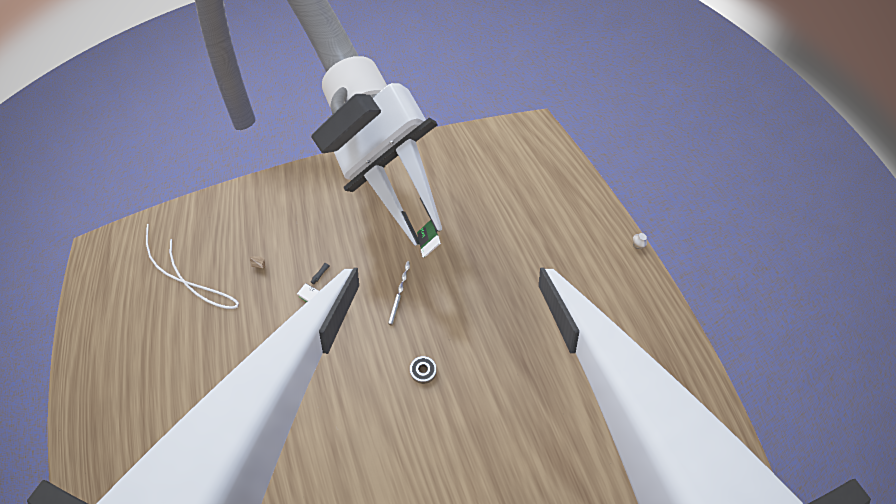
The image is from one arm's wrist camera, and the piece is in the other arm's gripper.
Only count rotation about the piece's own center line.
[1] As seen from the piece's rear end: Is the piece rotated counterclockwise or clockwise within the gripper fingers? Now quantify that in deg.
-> Clockwise, 10.5°
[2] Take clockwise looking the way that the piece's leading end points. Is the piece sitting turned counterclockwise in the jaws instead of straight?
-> No
